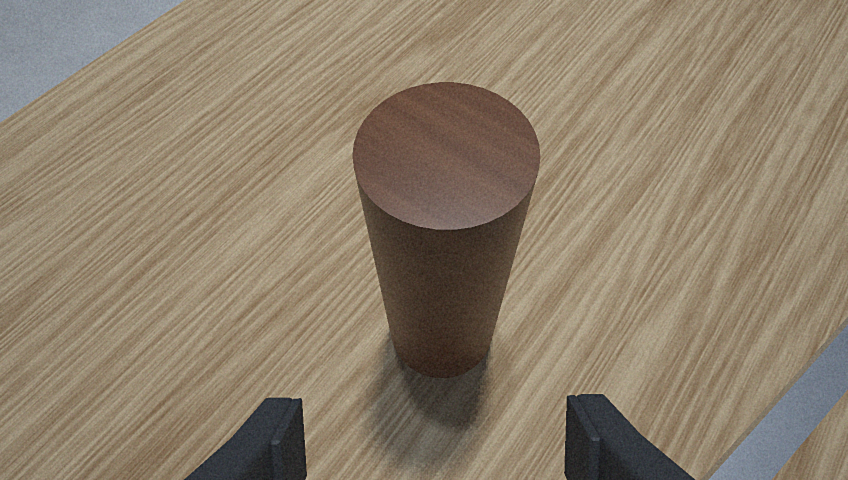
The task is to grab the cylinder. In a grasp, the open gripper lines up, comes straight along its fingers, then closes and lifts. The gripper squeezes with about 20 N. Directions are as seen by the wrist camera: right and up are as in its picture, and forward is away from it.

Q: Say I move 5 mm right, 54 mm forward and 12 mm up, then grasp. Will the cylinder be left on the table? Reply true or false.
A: true
